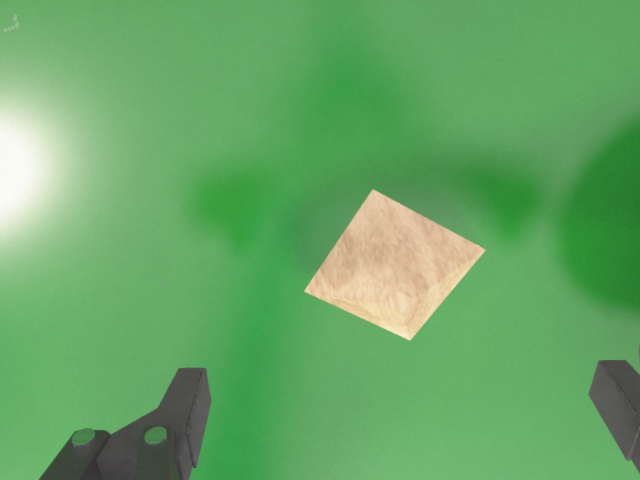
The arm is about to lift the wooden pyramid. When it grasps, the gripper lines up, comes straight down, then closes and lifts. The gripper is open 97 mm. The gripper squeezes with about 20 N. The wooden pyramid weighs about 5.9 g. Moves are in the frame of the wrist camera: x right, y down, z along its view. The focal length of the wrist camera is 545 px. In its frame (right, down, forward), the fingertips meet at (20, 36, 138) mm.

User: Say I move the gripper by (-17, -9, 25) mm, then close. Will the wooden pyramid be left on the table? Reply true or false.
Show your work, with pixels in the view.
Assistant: Open fingertips: (170, 331) and (494, 325)
Their height above the table: 11 mm
Way in: clear.
The fingers overlap it by 2 mm from their tips.
They meet a corner or a slope.
That's too steep for friction to hold.
Answer: true

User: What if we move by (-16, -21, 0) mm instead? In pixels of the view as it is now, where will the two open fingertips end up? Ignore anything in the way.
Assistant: (147, 300) and (531, 293)

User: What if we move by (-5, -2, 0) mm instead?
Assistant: (190, 376) and (574, 369)
